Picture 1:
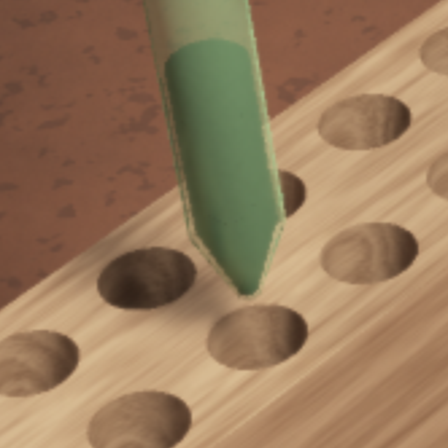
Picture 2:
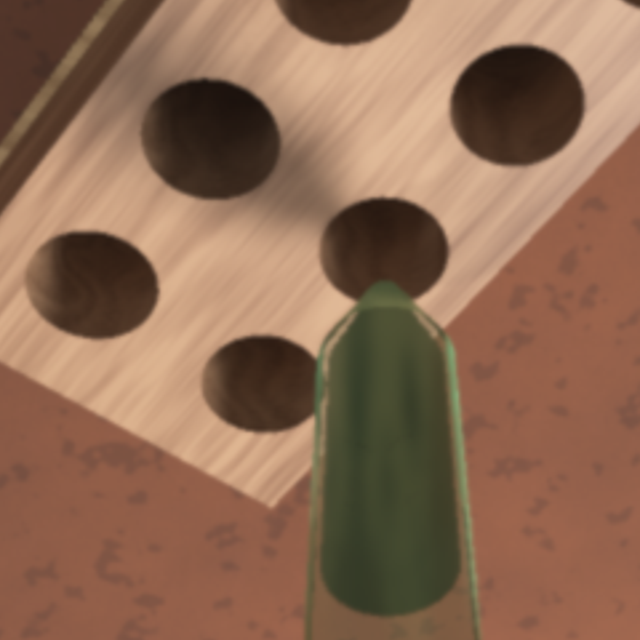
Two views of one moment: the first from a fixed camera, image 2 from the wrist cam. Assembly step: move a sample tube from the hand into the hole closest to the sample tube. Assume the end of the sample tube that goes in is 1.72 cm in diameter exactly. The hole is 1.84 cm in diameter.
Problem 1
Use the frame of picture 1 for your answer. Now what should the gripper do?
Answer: It's lined up and straight, so push it straight in.
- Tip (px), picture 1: (248, 292)
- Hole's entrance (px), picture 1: (257, 336)
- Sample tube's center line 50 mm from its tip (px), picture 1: (207, 66)
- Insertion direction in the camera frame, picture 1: [0.07, 0.81, 0.59]
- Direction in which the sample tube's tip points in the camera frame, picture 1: [0.07, 0.81, 0.59]
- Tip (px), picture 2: (384, 294)
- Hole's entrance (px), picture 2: (384, 253)
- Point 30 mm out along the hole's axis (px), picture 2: (386, 382)
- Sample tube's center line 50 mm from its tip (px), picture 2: (390, 562)
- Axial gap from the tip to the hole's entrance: 10.4 mm
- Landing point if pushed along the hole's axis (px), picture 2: (384, 253)
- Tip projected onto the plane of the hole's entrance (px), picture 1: (257, 336)
